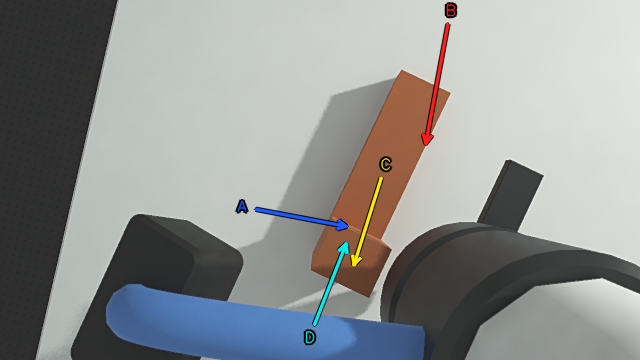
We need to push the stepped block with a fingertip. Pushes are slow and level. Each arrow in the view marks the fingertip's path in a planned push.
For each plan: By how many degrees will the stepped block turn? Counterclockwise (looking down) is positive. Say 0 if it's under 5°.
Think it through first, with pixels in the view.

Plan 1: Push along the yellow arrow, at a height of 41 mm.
Center of mass: (370, 198)
Path: (381, 178) to (354, 264)
Looking along the push, its line passes 1 mm right of the center of mass.
That leaves almost no lever to turn it.
Answer: 0
